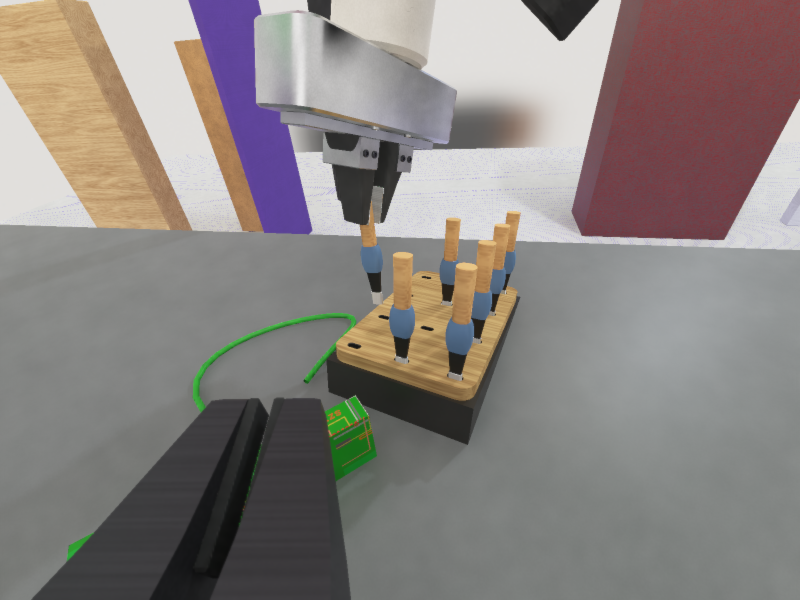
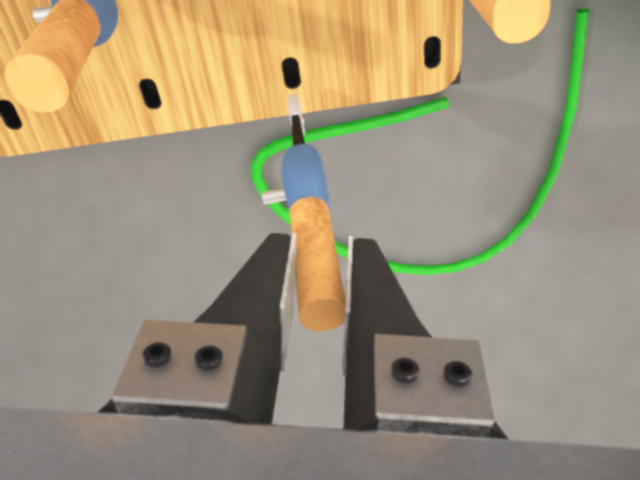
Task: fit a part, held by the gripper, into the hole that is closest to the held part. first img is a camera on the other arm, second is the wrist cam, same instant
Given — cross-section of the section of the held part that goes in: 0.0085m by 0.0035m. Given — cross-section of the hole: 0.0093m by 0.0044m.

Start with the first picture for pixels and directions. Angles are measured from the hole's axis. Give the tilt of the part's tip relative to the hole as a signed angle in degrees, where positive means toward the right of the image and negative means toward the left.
+6°
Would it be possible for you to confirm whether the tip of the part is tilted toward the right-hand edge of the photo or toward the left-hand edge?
It is tilted toward the right-hand edge.
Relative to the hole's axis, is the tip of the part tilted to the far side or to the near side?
near side
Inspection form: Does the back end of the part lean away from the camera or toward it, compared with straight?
The back end leans 3° away from the camera.
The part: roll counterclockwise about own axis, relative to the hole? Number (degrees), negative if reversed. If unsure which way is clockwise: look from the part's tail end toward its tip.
2
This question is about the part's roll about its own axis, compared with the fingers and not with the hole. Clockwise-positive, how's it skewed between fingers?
-10°
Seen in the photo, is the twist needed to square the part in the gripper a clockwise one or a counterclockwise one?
It's a clockwise twist.
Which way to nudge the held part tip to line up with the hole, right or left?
right
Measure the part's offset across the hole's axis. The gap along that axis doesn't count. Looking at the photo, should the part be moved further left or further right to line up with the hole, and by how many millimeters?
Further right, 4 mm
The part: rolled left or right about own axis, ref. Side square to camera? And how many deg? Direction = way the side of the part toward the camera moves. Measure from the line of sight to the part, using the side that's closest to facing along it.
Unclear from this view: probably between 44 deg left and 1 deg left. A closer look or another angle would help.
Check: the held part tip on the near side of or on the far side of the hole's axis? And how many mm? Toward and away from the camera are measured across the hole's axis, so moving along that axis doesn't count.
far side, 3 mm
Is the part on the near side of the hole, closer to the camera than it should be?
No
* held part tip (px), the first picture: [378, 303]
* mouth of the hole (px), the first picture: [384, 317]
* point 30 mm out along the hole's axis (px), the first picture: [383, 282]
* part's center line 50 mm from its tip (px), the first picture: [369, 240]
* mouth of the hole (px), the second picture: [291, 73]
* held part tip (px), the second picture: [294, 105]
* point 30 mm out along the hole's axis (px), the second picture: [296, 120]
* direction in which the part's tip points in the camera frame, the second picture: [-0.12, -0.72, 0.69]
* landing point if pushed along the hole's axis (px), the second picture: [293, 89]
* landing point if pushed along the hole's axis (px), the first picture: [378, 315]
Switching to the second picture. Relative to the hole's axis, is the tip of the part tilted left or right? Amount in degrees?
left, 1 deg
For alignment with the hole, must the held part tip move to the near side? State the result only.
yes
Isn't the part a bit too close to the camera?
No
